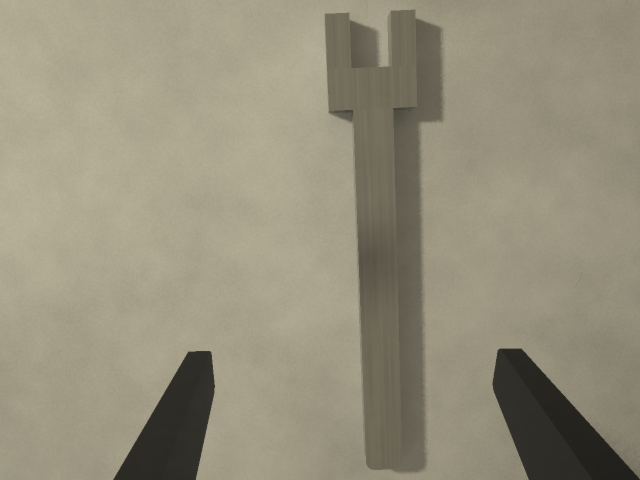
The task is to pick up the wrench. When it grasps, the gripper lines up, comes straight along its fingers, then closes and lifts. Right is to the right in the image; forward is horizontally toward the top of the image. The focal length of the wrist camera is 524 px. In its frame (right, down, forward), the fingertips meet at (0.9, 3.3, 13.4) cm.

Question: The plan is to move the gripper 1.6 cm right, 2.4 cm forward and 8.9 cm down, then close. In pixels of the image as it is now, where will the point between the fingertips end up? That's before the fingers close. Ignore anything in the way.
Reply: (377, 229)

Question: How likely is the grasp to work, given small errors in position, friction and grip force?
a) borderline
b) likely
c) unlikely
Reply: b

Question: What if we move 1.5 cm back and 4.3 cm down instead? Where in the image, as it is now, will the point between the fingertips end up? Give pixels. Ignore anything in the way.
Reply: (344, 361)

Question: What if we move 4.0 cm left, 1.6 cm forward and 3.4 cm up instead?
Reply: (153, 359)
